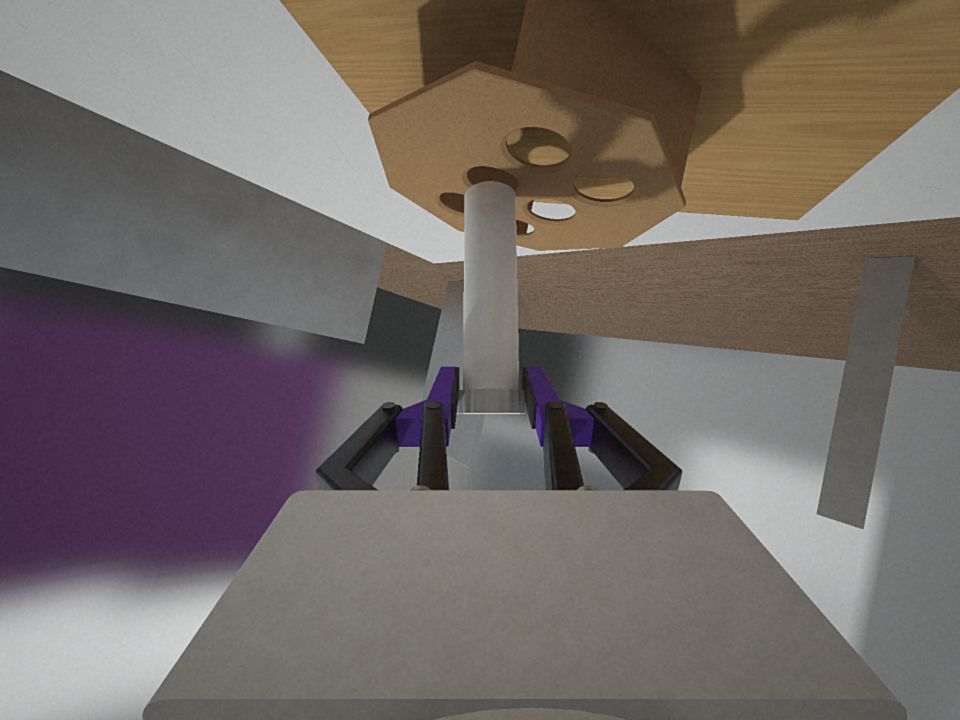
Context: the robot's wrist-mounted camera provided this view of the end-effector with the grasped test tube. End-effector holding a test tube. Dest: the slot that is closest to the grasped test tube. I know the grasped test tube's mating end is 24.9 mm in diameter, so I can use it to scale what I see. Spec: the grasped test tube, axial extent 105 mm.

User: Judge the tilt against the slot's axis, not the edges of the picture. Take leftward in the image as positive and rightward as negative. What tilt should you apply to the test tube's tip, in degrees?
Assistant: -11°
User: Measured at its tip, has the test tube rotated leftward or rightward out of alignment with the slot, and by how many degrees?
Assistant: Leftward, 11°
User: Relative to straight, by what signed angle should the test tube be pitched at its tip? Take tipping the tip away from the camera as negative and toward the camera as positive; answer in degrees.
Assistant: +9°
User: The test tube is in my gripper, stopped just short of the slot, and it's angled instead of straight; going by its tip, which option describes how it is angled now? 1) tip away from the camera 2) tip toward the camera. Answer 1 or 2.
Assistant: 1
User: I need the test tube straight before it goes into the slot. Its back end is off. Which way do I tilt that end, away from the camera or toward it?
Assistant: Away from the camera.
